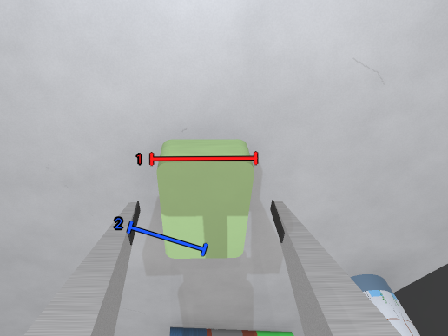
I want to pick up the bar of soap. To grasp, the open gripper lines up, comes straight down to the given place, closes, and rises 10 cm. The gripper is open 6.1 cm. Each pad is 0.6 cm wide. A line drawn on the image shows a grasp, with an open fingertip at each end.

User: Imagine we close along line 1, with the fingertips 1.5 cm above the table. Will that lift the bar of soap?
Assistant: Yes.
